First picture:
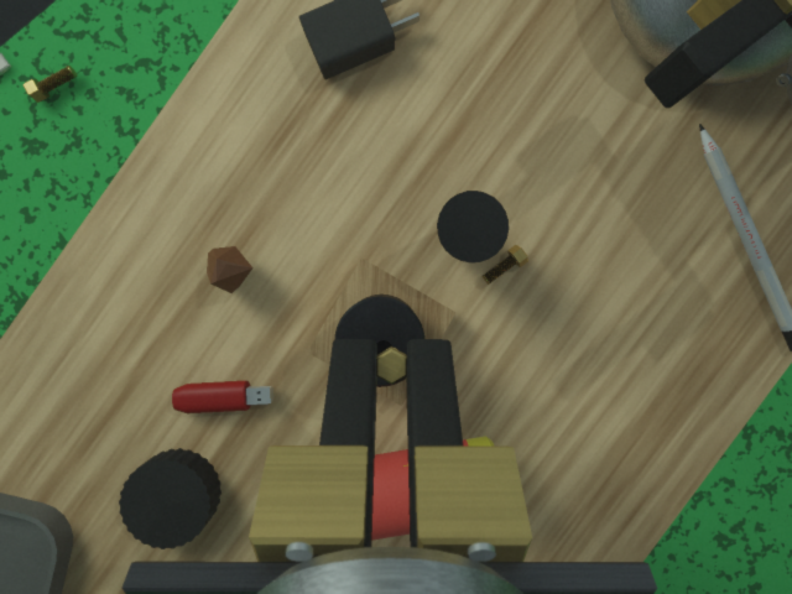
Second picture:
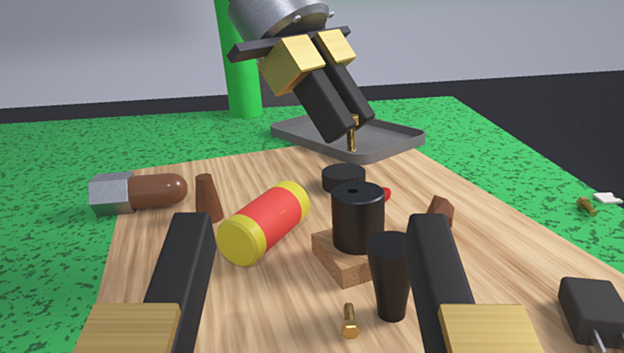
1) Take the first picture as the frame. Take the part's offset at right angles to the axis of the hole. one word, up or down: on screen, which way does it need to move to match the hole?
down
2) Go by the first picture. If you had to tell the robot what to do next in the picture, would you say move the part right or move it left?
I'd say move it left.
